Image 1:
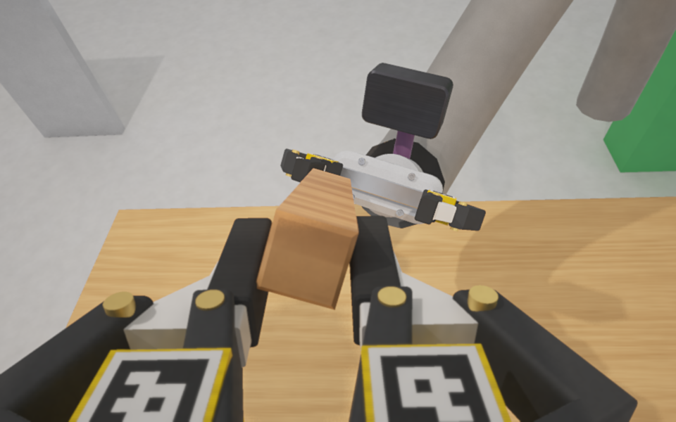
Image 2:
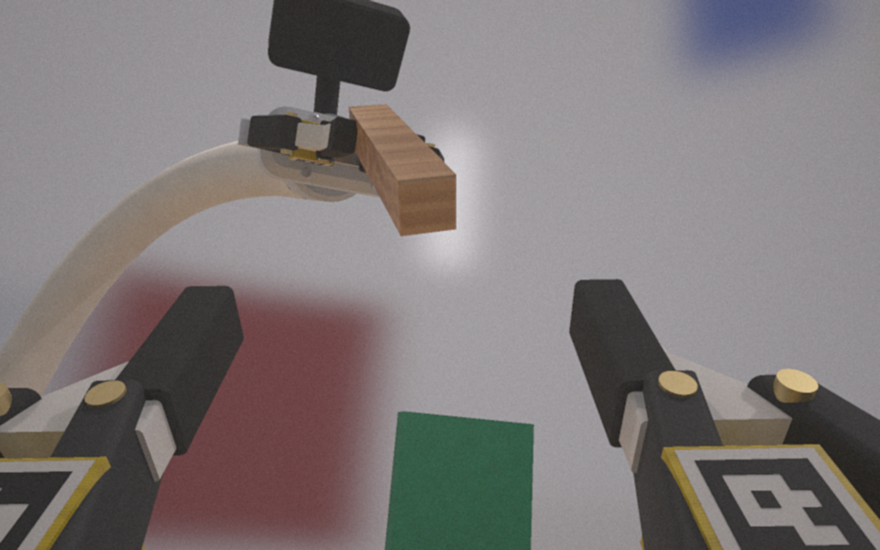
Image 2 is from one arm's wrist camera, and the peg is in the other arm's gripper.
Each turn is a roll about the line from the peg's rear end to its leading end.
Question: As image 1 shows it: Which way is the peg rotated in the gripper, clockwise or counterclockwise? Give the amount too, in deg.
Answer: Clockwise, 17.1°

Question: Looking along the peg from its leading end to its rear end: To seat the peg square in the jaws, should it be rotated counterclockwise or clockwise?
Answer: Clockwise

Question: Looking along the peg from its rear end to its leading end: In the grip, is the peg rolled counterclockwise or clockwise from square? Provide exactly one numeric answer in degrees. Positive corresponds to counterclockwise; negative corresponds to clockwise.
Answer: -17.1

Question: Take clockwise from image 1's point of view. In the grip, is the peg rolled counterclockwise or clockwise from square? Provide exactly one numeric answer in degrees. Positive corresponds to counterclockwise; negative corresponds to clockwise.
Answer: -17.1

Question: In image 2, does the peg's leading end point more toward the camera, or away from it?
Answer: Toward
